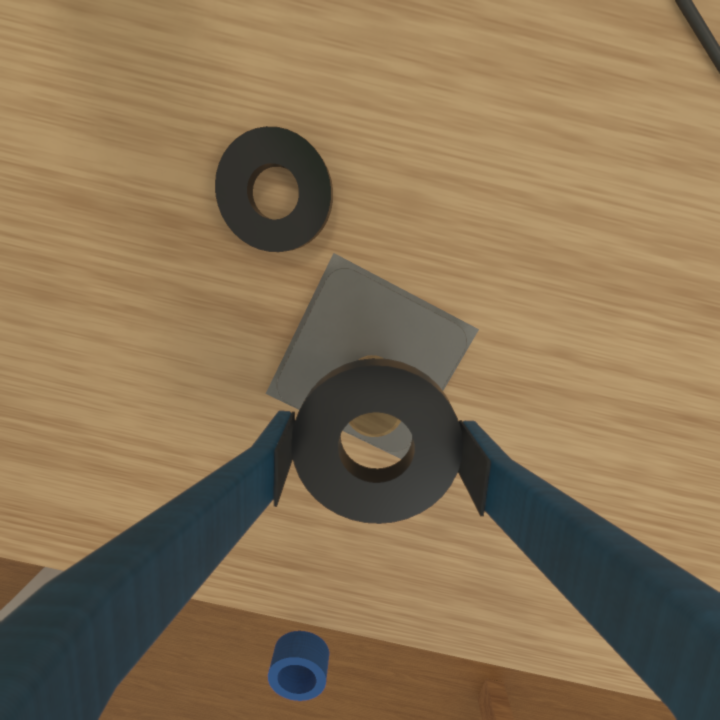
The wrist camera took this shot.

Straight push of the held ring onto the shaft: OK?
Yes. It's lined up and straight, so slide it straight on.
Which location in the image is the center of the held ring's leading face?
[376, 435]
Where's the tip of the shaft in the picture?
[374, 411]
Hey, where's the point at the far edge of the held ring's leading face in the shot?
[381, 506]
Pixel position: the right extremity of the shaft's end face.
[399, 409]
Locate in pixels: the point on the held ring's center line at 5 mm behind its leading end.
[376, 442]
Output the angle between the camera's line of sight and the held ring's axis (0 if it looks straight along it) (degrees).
24
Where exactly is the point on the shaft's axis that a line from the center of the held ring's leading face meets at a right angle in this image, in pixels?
[376, 435]
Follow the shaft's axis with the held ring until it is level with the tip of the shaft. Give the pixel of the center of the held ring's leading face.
[374, 411]
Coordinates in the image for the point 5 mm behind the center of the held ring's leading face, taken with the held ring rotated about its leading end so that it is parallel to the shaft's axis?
[376, 442]
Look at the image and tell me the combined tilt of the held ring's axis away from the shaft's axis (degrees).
2
